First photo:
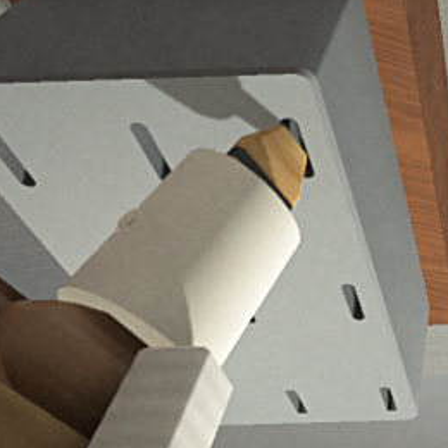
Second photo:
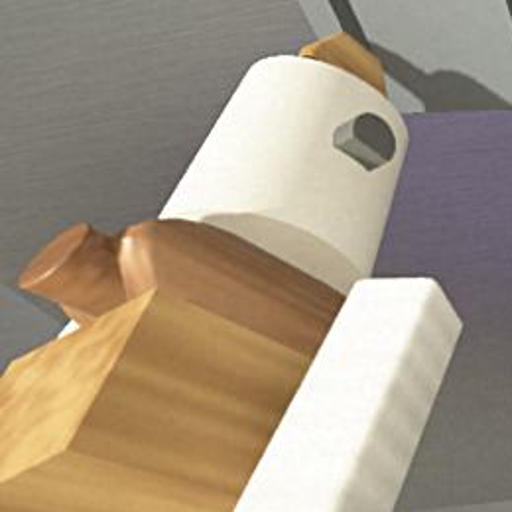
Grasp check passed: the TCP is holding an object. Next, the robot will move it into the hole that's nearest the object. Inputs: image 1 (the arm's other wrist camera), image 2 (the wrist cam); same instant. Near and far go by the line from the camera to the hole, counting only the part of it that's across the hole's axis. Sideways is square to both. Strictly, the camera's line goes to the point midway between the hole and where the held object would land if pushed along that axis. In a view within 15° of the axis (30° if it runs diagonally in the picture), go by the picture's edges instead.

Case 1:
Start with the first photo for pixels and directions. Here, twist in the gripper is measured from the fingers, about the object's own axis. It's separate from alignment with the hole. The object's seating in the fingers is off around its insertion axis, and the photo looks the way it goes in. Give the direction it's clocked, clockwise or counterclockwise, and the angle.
counterclockwise, 22°

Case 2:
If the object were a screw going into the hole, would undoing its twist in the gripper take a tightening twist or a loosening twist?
It would take a tightening twist of 22 degrees.

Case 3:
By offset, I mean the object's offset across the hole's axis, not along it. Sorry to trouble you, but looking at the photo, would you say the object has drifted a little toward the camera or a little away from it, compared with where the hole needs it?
toward

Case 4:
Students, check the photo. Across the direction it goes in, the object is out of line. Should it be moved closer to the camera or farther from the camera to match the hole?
Farther

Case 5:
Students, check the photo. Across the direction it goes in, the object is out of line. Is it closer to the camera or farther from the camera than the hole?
Closer

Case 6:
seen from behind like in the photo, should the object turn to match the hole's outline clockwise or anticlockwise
clockwise

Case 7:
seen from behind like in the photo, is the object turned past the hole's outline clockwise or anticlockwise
anticlockwise

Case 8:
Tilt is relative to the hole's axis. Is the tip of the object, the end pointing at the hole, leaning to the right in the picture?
Yes

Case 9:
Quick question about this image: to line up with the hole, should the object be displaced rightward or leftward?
It should be displaced rightward.

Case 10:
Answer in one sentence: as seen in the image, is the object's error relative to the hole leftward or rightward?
Its error is leftward.

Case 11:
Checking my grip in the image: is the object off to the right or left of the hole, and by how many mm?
Left, 1.7 mm
